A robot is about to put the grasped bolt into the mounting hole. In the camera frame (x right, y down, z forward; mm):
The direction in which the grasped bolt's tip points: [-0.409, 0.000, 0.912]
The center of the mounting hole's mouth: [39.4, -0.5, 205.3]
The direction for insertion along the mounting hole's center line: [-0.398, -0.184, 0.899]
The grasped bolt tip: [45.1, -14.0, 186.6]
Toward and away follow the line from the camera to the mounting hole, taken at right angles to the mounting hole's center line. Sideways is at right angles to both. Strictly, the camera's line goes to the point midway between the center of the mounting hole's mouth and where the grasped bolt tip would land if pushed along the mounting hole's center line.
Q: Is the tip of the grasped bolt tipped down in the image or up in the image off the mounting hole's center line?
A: down
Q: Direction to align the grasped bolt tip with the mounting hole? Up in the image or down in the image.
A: down
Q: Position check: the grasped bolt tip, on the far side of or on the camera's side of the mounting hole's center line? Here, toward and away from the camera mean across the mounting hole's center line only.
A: camera's side
